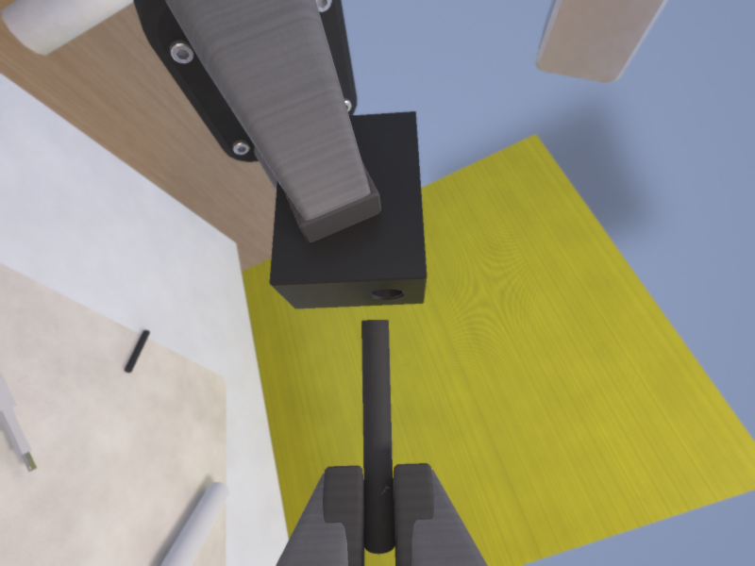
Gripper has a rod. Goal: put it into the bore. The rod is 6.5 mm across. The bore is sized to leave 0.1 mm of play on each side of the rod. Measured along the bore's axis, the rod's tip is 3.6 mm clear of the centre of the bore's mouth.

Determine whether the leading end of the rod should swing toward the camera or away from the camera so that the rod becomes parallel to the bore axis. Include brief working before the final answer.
If it were straight, the rod would be seen about 76° from end-on
It's seen about 87° from end-on
Its rear end leans 87 - 76 = 11° away from the camera, so its leading end points toward the camera
So: Away
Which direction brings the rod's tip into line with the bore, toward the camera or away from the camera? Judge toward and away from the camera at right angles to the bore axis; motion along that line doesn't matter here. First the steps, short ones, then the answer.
Leading end at (375, 320), bore at (387, 294)
Gap along the axis ≈ 3.6 mm
Pushed straight in, it lands at (374, 305)
Its miss has a component of 10.7 px away from the camera
Scale that way ≈ 1.24 px/mm
Offset = 10.7 / 1.24 = 8.6 mm
So: Toward
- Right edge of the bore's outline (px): (402, 294)
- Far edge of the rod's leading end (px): (375, 321)
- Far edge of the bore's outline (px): (386, 299)
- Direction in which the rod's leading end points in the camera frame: [-0.02, -0.99, 0.16]
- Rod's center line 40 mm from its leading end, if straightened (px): (378, 511)
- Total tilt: 11°
